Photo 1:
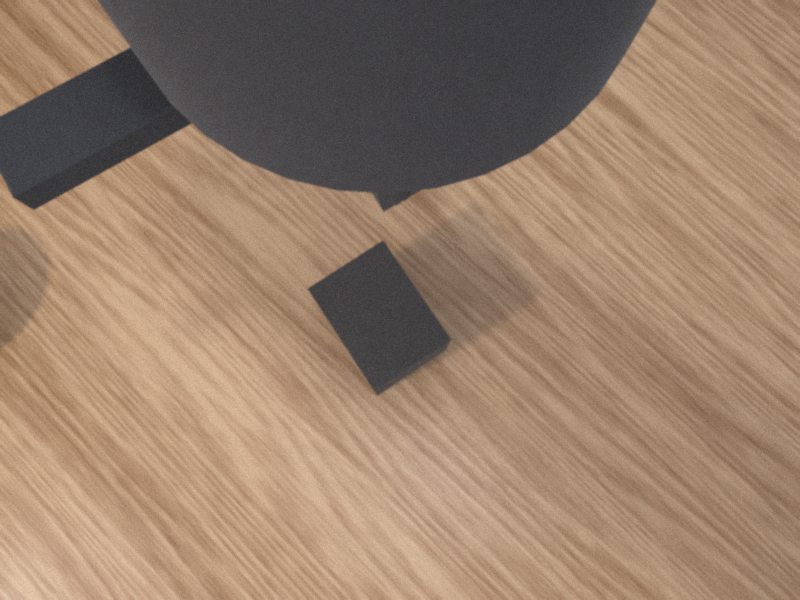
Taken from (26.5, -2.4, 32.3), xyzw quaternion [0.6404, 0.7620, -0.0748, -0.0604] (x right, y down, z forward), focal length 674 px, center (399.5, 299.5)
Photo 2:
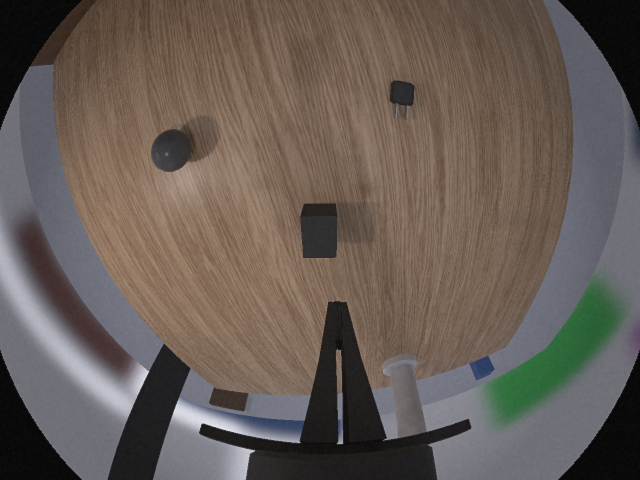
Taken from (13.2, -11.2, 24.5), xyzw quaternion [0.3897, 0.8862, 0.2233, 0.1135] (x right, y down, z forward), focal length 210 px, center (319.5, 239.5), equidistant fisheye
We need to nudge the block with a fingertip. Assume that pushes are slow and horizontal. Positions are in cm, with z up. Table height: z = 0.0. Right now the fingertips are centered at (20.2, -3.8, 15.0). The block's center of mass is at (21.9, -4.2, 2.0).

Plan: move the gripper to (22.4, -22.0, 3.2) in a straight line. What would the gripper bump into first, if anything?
Nothing
